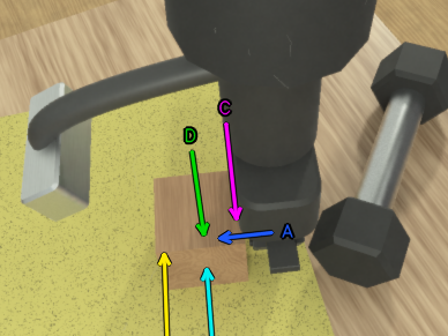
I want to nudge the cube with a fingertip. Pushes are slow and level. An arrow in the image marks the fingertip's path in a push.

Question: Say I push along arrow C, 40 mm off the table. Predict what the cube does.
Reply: It slides, and turns clockwise by about 40° (seen from above).
